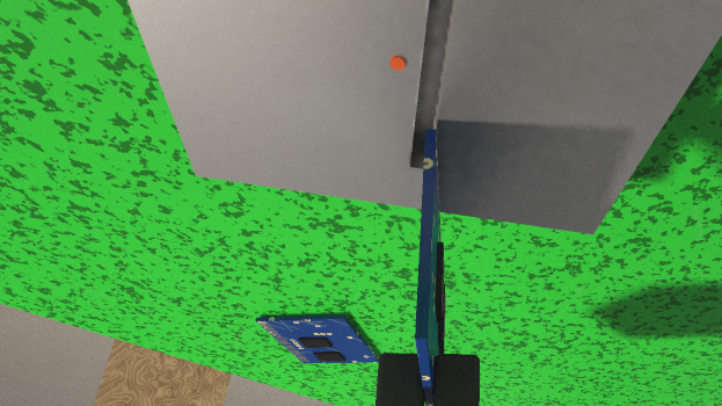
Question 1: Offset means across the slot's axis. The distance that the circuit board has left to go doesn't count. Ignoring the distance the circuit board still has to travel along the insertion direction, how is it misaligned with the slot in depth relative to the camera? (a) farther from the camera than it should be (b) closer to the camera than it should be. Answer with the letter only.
a
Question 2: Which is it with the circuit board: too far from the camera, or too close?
Too far from the camera, 29 mm.
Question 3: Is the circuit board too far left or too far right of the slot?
right
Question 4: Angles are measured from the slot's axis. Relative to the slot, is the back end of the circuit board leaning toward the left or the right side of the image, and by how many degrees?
Toward the right side, 3 degrees
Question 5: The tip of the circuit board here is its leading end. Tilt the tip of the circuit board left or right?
Right
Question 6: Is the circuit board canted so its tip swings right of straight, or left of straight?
Left
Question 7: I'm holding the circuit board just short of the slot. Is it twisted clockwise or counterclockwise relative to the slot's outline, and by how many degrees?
Counterclockwise, 8 degrees.
